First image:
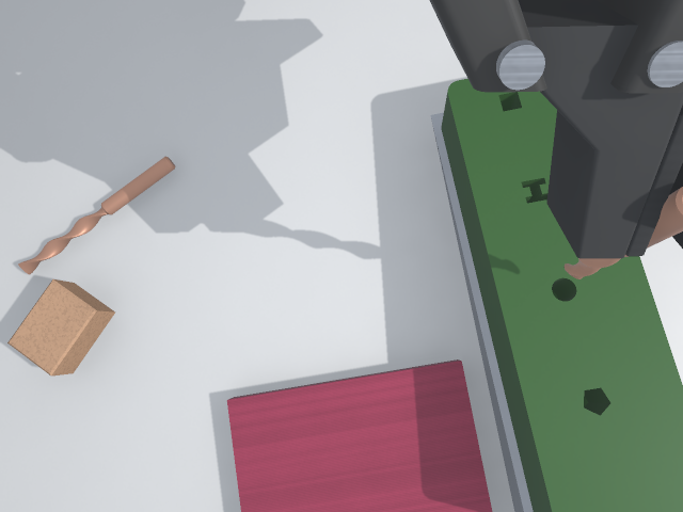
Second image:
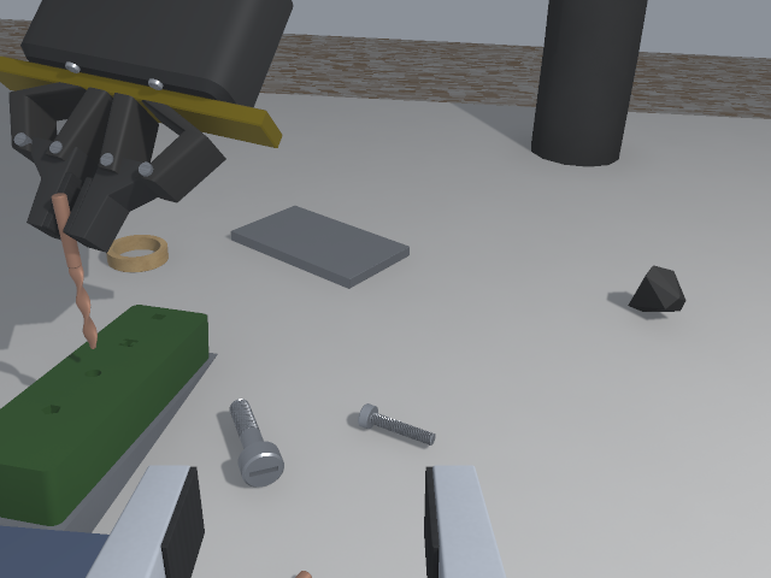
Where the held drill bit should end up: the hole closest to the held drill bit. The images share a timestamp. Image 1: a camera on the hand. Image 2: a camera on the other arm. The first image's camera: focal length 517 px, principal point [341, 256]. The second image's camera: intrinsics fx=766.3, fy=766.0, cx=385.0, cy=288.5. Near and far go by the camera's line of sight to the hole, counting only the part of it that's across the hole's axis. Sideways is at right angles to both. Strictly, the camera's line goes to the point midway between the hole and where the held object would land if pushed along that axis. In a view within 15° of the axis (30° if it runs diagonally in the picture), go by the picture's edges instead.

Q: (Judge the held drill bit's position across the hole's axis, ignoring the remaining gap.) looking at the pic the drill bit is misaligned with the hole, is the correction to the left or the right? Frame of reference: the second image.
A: to the left

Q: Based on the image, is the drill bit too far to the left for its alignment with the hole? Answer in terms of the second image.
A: No

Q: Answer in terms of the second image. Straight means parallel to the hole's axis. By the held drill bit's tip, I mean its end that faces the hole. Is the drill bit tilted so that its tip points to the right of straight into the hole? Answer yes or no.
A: yes

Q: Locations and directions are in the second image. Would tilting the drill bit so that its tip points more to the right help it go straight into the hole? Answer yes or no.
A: no

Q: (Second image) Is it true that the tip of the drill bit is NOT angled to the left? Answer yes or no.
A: yes

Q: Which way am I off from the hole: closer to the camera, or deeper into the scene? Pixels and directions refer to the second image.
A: Deeper into the scene.
